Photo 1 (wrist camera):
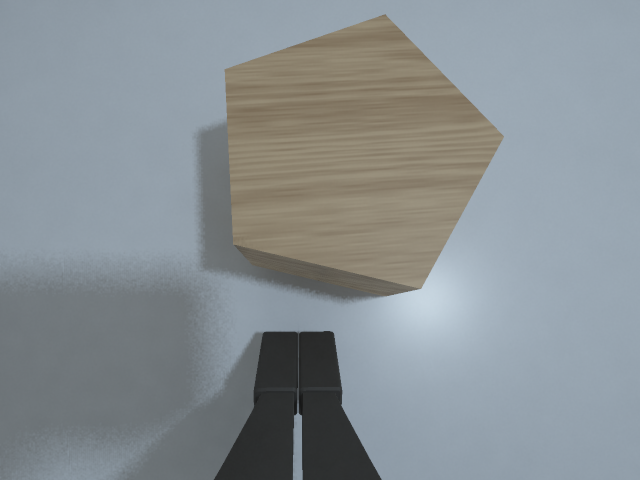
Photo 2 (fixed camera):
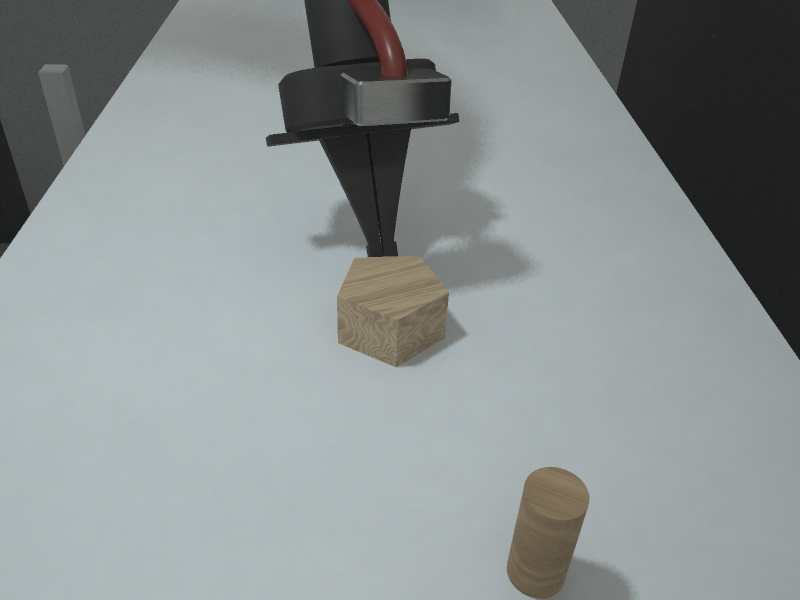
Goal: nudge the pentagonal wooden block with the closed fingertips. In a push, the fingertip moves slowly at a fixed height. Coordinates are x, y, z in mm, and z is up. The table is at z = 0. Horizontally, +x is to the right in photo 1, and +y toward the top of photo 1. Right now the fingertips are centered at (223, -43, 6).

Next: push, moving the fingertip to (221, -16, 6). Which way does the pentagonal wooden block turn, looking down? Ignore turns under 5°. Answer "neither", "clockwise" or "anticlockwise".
clockwise

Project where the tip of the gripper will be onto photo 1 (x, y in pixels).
(290, 243)

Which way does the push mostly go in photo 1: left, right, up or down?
up

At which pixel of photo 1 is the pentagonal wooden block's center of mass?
(345, 173)

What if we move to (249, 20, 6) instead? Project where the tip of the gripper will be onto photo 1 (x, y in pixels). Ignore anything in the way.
(386, 126)
